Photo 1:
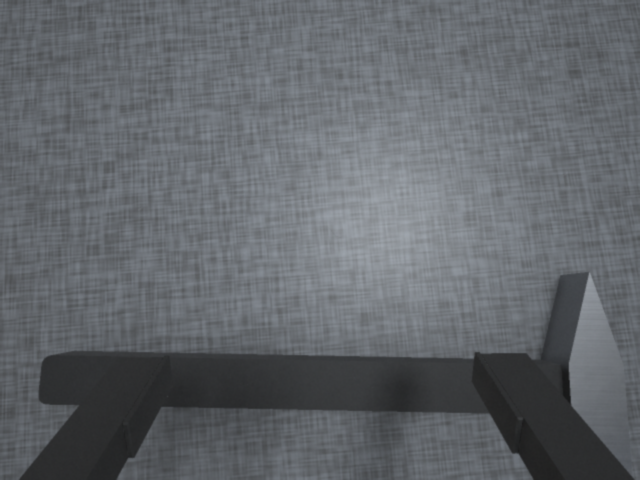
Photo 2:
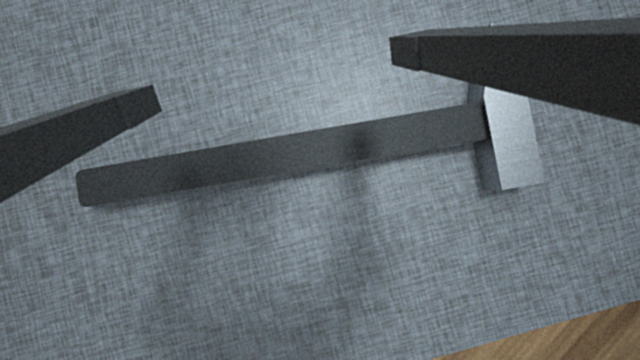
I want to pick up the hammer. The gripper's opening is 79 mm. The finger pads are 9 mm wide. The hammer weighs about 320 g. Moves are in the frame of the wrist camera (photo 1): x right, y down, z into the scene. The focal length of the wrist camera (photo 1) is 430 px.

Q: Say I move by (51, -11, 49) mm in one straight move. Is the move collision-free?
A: Yes.
